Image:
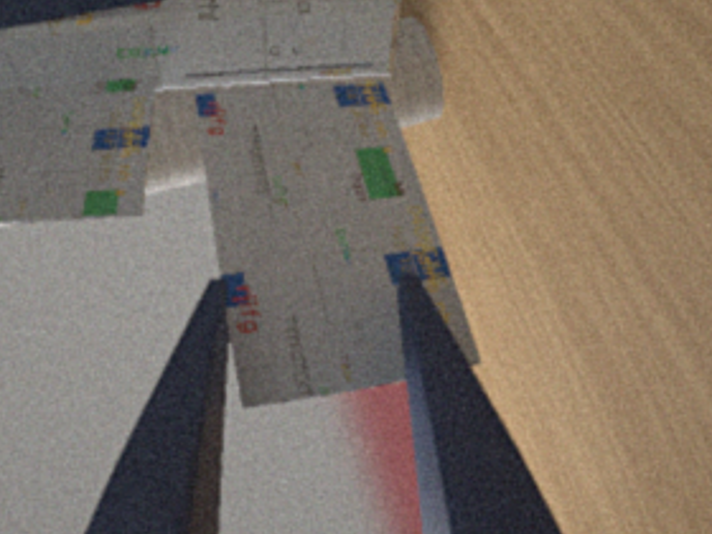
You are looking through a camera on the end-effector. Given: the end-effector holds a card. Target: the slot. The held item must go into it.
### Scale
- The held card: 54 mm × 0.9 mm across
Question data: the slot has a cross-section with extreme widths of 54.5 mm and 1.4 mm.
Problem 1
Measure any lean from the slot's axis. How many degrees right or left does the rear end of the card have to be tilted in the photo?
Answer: 5° left.
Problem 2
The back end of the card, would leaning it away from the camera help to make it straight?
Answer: No
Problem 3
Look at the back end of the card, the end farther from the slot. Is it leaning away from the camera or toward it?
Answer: Away
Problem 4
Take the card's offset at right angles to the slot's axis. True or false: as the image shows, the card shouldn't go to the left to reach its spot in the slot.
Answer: False
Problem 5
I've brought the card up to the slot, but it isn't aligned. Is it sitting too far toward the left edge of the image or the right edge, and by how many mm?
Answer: The right edge, 2 mm
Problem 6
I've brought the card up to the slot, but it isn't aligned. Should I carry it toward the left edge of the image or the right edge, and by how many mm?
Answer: The left edge, 2 mm
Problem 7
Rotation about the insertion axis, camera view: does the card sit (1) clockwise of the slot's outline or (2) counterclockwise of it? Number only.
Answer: 1
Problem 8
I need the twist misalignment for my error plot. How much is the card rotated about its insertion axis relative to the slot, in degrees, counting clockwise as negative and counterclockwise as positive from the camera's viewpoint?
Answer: -6°
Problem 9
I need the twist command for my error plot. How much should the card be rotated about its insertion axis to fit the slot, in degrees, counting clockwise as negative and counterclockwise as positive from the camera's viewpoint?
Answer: 6°
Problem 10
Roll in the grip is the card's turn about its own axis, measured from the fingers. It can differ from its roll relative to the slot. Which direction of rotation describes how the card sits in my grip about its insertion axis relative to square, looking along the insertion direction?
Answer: Clockwise
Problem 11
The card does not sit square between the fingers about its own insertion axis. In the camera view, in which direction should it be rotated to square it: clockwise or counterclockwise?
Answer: Counterclockwise
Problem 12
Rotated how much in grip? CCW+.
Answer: -10°
